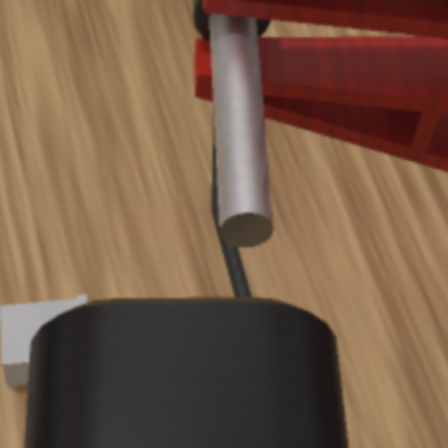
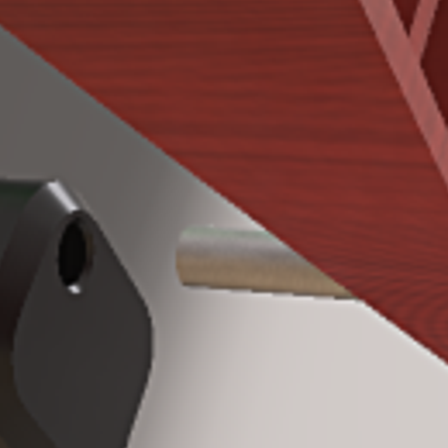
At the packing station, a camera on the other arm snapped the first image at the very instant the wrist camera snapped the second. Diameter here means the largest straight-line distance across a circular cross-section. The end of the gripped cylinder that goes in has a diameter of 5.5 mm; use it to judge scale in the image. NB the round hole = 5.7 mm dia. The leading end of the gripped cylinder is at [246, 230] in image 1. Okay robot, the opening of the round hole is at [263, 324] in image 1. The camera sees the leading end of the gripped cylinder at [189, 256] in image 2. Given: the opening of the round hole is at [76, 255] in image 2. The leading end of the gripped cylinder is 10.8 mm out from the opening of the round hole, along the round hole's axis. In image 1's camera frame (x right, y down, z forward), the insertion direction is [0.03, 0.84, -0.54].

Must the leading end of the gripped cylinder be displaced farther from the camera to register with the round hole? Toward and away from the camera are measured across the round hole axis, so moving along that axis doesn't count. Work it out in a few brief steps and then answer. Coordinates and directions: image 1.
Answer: Image 1: leading end at [246, 230], round hole at [263, 324]
Image 2: leading end at [189, 256], round hole at [76, 255]
Let g be the gap along the axis, d the offset away from image 1's camera, and s the offset to the right in image 1
s ≈ -1.0 mm
In image 1 it looks 9.7 mm out along the axis: 0.81 g - 0.58 d = 9.7
In image 2 it looks -0.6 mm across the axis (down is positive): 0.78 d - 0.63 s = -0.6
Solving: g = 10.8 mm, d = -1.6 mm
So: yes
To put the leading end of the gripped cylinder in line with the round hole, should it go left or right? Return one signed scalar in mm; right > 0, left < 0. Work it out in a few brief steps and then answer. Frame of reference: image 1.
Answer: Leading end at [246, 230], round hole at [263, 324]
Gap along the axis ≈ 10.8 mm
Pushed straight in, it lands at [252, 315]
Its miss has a component of 10.1 px left
Scale that way ≈ 10.29 px/mm
Offset = 10.1 / 10.29 = 1.0 mm
So: 1.0
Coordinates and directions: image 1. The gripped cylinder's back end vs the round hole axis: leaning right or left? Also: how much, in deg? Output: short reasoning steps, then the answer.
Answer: Leading end at [246, 230]
30 mm back along its center line: [233, 32]
If it were straight, that would be at [233, 31]
The difference has a component of 0.4 px right
At about 8.64 px/mm, that's 0.4 / 8.64 = 0.0 mm
Its back end leans asin(0.0 / 30) = 0° that way
So: 0 deg
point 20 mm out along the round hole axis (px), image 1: [252, 173]
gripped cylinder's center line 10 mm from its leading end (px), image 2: [291, 263]
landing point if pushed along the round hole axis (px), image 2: [86, 248]
